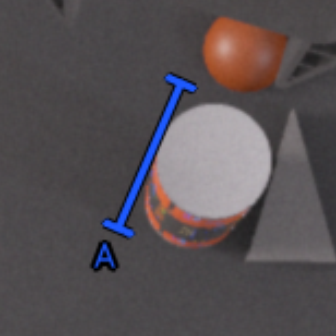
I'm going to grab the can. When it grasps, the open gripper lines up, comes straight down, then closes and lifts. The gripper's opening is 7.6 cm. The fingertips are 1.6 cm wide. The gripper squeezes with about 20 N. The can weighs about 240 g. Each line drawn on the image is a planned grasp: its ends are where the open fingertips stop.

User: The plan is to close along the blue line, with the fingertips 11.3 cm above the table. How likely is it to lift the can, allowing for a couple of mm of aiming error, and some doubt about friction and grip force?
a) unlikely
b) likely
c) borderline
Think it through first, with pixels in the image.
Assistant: Open fingertips: (118, 228) and (180, 83)
Way in: clear.
The fingers overlap it by 2.1 cm from their tips.
They meet a corner or a slope.
That's too steep for friction to hold.
Answer: a
